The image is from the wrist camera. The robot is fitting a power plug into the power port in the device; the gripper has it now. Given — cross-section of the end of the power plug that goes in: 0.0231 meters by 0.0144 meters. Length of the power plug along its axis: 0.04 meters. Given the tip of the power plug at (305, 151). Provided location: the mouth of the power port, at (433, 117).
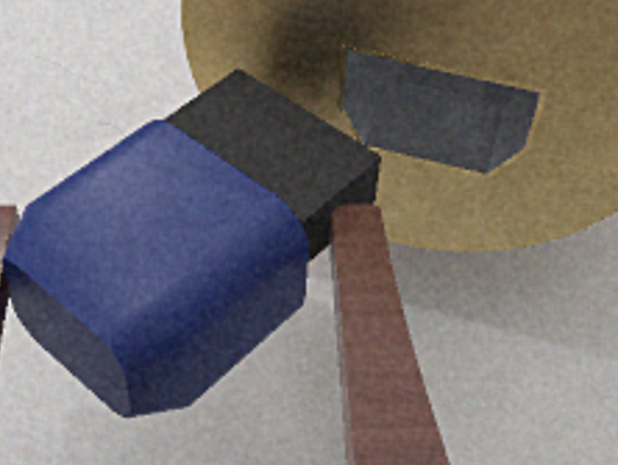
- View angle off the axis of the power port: 42°
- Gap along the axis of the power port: 0.0077 m
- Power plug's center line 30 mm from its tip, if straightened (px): (224, 334)
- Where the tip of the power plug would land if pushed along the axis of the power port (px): (322, 112)
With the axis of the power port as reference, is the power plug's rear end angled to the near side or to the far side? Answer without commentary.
Far side
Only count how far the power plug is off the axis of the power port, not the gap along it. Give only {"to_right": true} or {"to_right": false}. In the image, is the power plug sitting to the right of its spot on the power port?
{"to_right": false}
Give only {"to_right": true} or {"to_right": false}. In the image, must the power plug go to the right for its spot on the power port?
{"to_right": true}
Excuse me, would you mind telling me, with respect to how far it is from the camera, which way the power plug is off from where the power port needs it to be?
Too far from the camera
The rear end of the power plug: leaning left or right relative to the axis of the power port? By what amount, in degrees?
Left, 24°
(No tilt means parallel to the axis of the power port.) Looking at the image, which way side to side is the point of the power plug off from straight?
Right
